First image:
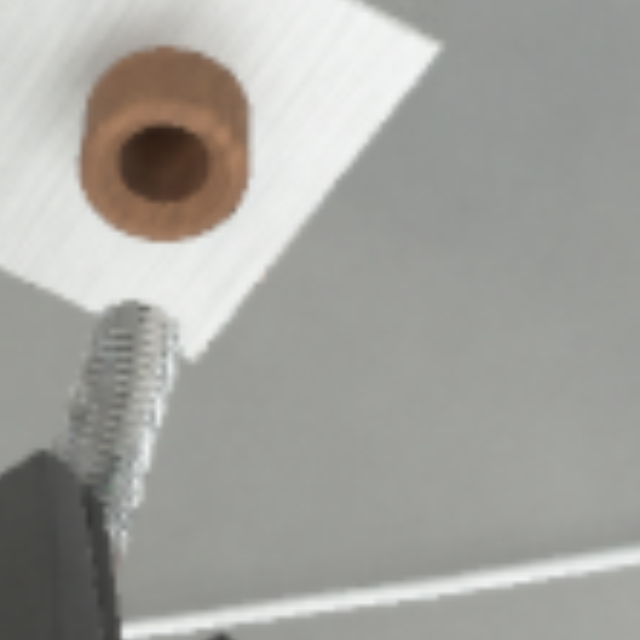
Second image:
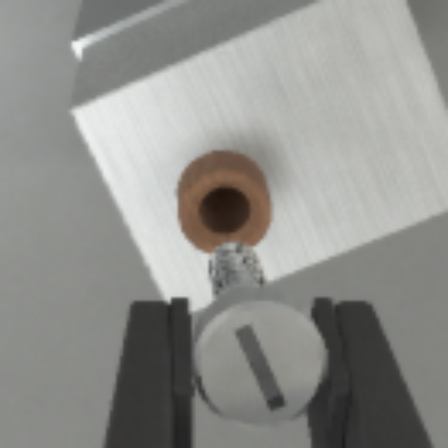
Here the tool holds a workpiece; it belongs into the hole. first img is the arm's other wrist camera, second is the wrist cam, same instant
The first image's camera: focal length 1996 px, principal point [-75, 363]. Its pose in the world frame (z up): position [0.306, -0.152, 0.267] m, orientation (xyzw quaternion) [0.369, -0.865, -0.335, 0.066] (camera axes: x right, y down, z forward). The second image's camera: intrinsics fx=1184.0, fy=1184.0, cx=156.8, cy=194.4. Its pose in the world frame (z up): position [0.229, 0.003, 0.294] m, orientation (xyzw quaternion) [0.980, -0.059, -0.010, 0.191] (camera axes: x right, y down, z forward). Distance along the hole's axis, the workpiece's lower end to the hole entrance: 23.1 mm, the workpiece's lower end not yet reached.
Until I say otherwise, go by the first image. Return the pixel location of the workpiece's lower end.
[140, 331]
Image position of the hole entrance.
[163, 175]
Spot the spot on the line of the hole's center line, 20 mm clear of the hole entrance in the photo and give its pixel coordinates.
[153, 302]
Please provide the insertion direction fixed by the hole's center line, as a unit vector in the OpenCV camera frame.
[0.13, -0.63, 0.77]
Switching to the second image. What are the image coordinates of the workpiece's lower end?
[233, 265]
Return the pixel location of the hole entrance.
[225, 214]
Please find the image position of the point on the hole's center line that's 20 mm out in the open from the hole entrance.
[232, 264]
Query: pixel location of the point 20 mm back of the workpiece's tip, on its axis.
[242, 300]
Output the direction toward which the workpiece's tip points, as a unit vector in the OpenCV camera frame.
[0.00, -0.17, 0.98]
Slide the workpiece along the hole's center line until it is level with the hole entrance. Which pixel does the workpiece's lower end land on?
[225, 207]
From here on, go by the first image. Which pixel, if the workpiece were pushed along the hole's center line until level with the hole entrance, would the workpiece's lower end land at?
[152, 181]
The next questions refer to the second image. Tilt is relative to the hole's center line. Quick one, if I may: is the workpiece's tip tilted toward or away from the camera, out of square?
Away
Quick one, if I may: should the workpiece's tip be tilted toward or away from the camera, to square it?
Toward
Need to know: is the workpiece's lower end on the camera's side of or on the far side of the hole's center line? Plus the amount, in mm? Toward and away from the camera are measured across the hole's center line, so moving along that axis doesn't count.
1 mm to the camera's side
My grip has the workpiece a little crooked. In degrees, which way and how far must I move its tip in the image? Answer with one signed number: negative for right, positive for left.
-1.6°
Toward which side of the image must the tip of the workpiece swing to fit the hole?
Right
